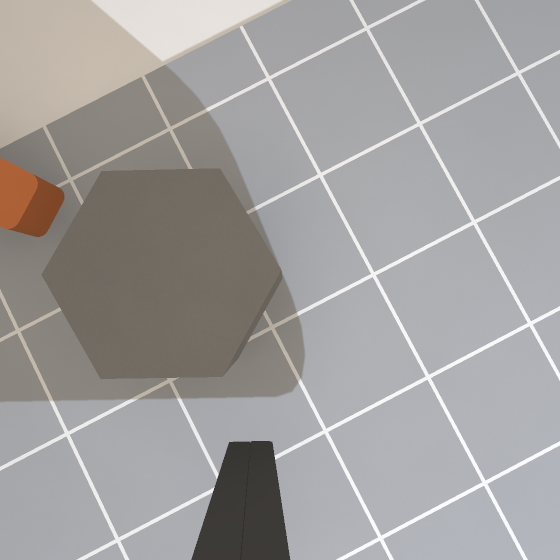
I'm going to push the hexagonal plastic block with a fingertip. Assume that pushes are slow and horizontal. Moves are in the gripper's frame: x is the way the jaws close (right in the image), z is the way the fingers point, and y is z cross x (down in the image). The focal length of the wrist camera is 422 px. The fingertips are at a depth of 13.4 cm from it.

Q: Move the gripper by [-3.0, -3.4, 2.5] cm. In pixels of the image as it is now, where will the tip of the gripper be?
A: [155, 315]

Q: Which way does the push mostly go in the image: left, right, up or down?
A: up

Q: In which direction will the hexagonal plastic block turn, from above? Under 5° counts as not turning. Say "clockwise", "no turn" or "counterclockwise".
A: clockwise

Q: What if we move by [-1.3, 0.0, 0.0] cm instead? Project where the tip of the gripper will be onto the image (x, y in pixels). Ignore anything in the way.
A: [211, 446]

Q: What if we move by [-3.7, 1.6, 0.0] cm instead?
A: [146, 477]

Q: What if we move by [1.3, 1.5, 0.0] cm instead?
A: [293, 472]

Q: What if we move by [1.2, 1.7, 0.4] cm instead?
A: [291, 464]
